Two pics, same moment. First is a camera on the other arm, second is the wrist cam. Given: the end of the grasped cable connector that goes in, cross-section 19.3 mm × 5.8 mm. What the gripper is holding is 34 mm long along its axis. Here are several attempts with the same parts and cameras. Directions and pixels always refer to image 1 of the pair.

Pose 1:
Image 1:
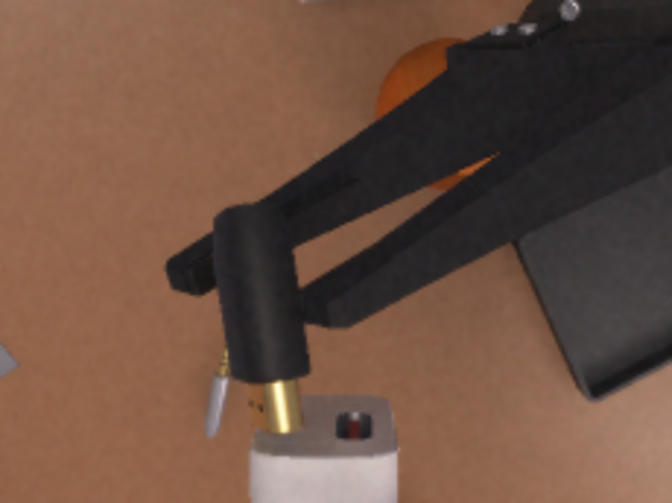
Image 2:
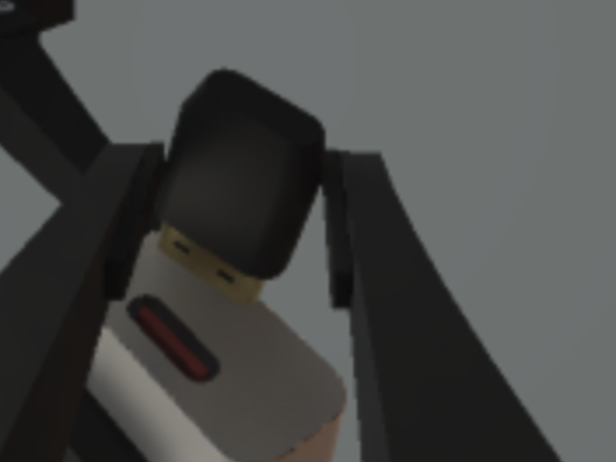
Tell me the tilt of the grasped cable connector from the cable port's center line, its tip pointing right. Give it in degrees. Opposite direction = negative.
+8

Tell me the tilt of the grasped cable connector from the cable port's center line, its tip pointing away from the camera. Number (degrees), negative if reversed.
-6
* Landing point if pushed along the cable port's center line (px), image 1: [277, 435]
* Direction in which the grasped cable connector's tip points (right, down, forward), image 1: [0.14, 0.98, 0.13]

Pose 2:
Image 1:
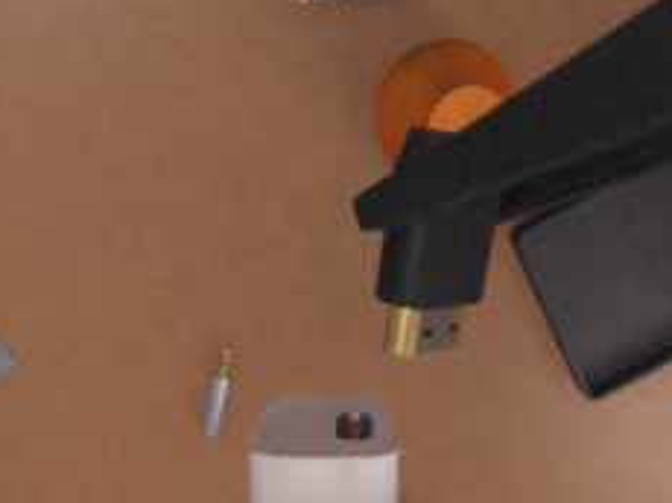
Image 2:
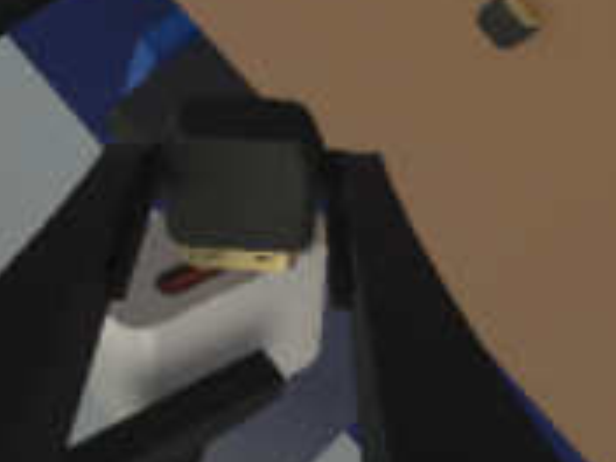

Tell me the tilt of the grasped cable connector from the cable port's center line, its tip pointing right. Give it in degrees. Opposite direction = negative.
-8

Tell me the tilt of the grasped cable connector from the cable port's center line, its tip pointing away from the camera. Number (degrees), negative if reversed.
+4
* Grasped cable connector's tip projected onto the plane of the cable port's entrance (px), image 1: [420, 425]
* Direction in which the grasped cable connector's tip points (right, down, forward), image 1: [-0.14, 0.95, 0.29]

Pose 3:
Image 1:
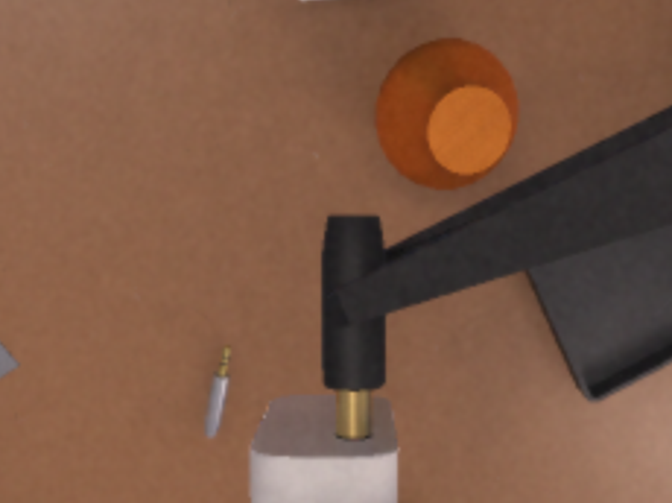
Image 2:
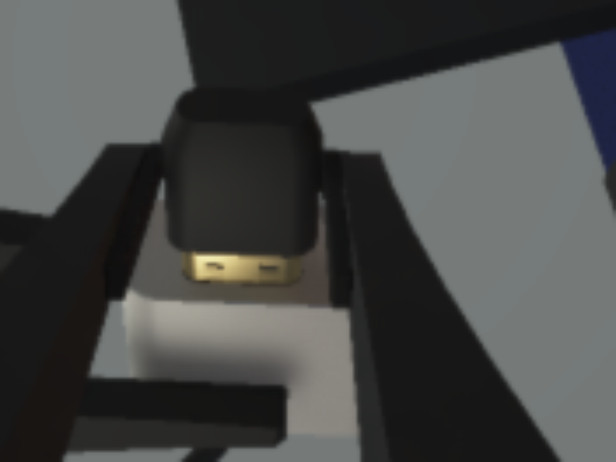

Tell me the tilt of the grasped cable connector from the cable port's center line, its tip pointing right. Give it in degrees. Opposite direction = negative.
0

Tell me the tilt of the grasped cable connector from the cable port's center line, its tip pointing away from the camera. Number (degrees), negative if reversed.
0
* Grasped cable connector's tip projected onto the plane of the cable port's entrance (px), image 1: [354, 425]
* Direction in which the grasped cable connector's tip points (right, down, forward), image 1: [0.00, 0.97, 0.22]

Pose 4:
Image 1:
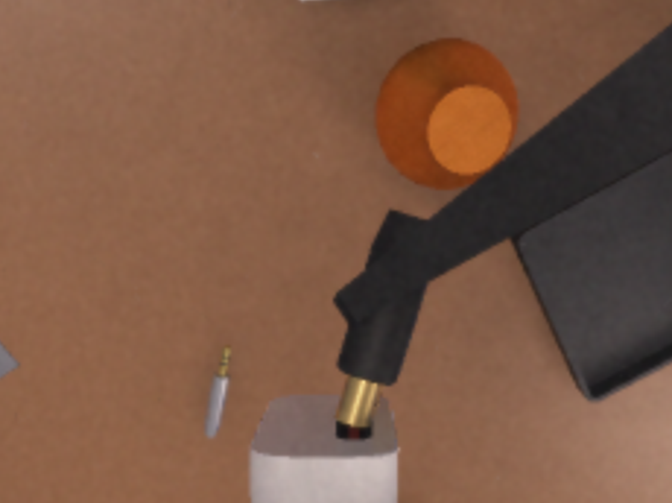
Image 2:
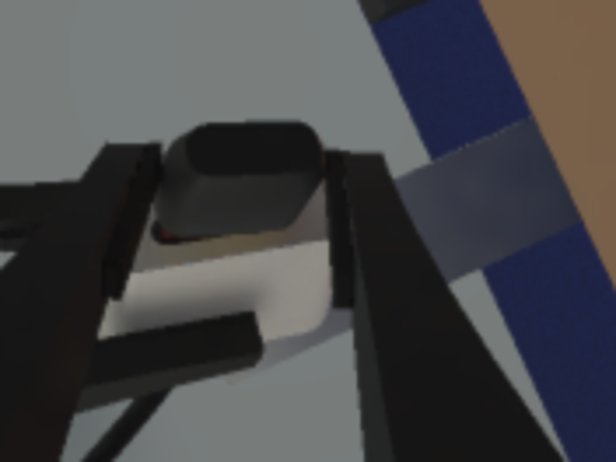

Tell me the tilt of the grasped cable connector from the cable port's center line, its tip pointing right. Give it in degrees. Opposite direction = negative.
-16

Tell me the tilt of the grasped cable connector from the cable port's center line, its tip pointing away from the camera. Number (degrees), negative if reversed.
-1
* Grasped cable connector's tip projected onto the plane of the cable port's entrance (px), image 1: [356, 422]
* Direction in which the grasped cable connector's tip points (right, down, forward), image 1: [-0.28, 0.94, 0.20]

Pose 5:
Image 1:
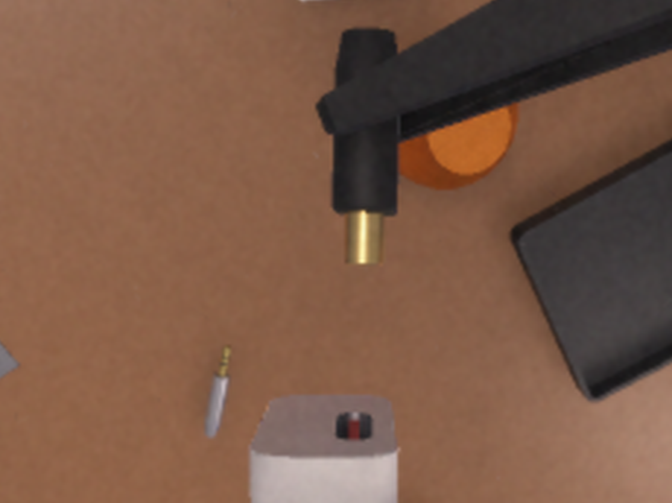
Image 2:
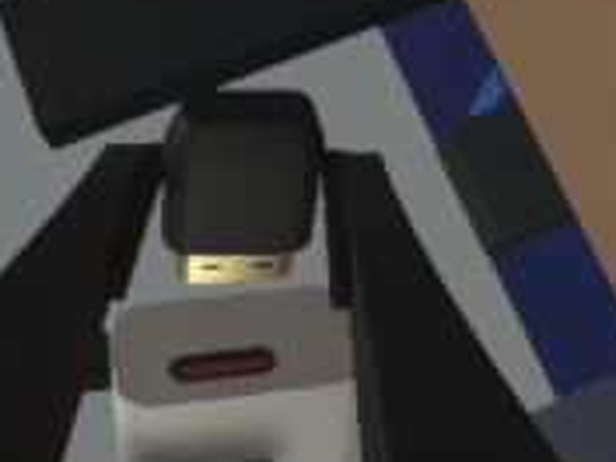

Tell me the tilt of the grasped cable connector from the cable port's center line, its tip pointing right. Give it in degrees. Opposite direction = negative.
-1

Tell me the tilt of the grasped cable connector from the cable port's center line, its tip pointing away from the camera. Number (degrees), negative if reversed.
-3
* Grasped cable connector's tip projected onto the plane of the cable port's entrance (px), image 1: [364, 423]
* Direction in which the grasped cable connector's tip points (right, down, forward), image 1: [-0.02, 0.99, 0.17]

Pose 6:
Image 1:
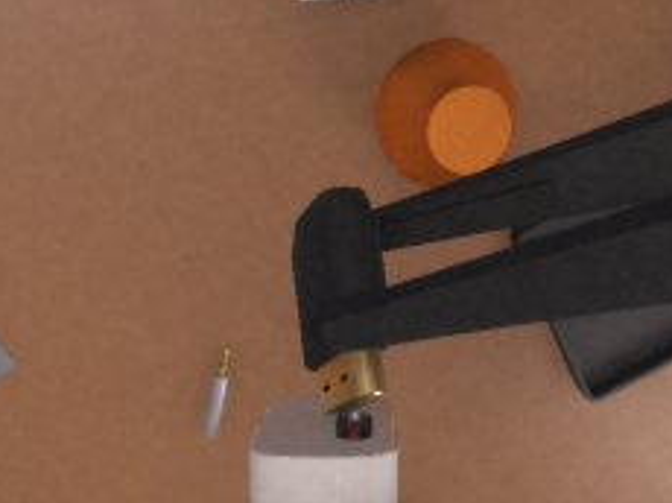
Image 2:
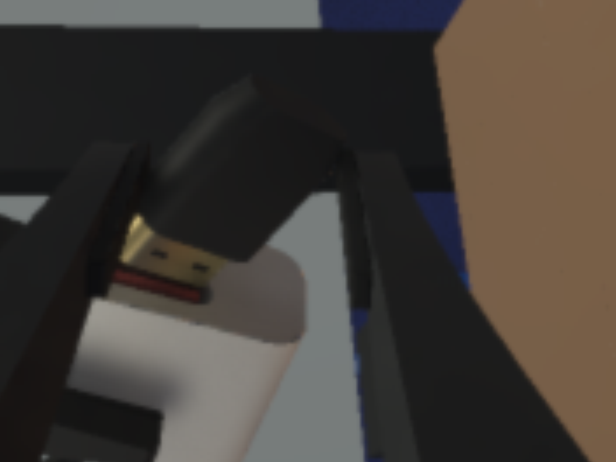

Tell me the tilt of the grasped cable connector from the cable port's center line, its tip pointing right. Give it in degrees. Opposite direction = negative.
+7

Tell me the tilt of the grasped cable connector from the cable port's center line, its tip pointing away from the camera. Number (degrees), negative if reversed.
-20
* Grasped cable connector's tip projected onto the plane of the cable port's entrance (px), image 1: [354, 425]
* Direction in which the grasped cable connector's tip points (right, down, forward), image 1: [0.13, 0.98, -0.13]
